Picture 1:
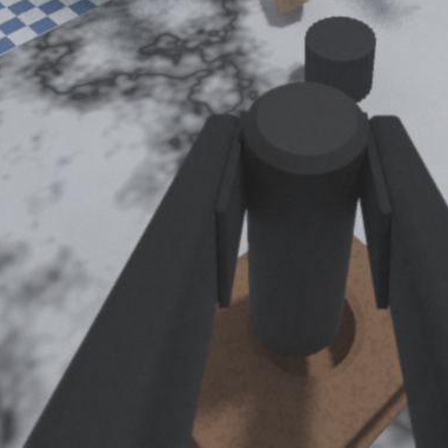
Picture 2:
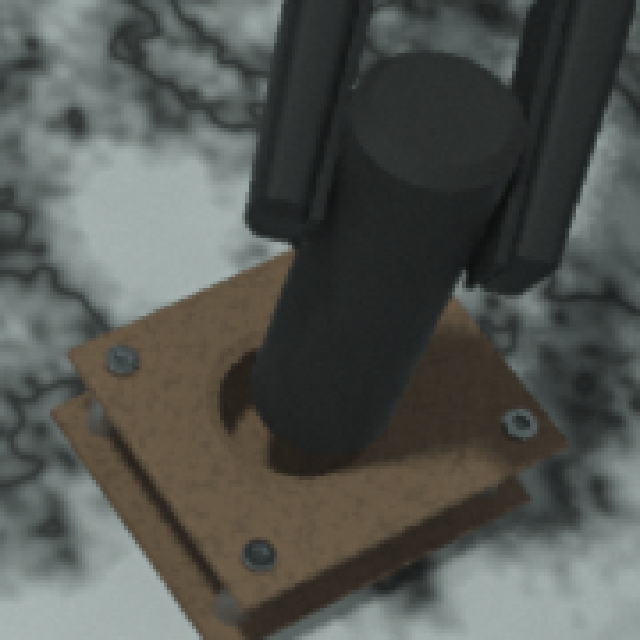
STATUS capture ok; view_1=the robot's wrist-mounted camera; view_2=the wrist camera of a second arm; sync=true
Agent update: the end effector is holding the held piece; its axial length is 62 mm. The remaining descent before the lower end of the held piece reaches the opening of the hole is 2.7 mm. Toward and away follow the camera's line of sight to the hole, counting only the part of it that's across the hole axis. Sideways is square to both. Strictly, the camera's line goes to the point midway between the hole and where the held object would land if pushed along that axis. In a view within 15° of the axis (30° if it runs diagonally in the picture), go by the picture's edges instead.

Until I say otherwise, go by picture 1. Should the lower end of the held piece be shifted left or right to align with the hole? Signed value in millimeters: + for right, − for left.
2
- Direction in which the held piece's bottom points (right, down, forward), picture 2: [-0.05, 0.45, 0.89]

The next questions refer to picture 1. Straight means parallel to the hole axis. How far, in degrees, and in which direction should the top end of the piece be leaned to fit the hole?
2° to the left

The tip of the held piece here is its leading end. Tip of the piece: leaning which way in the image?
Left
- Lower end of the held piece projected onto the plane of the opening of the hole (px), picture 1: (295, 321)
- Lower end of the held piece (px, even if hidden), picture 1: (295, 315)
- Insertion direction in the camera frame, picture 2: [-0.08, 0.44, 0.90]

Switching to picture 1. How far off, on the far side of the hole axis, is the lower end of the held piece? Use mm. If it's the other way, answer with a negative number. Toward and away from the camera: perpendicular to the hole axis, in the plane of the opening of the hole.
0
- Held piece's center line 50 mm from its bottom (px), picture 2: (413, 176)
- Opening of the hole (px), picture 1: (306, 322)
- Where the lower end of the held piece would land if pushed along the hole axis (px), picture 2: (313, 410)
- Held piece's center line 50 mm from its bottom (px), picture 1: (303, 166)
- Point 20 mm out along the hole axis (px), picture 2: (335, 327)

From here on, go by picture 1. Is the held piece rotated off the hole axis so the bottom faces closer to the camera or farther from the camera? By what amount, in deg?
0°
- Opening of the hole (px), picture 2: (297, 405)
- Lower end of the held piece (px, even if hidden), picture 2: (318, 400)
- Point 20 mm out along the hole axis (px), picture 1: (306, 272)

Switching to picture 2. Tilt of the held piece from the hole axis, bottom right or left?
Right

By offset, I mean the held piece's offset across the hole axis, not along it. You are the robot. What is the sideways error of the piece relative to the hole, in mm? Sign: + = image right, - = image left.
+2 mm
